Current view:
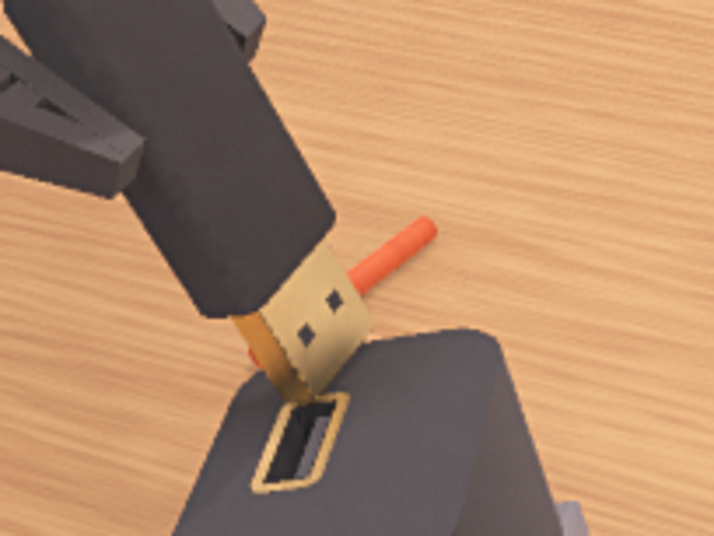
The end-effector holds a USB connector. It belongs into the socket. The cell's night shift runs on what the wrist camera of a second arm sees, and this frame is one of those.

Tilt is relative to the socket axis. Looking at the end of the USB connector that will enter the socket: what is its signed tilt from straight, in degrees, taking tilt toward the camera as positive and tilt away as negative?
4°
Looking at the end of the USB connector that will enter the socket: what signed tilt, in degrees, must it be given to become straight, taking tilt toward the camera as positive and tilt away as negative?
-4°
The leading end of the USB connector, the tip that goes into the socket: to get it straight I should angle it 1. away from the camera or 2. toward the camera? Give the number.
1
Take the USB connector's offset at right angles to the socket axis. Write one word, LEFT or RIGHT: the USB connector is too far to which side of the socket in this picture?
RIGHT
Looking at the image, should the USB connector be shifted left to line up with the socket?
Yes
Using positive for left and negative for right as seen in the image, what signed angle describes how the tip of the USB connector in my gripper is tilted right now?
-9°
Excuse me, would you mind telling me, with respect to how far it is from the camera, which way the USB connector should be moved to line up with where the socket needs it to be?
Nearer the camera
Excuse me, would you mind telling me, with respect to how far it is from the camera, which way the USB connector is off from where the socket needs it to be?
Too far from the camera
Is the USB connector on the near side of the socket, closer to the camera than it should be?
No
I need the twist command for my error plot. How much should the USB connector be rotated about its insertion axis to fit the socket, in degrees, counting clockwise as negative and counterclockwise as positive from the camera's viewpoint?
21°
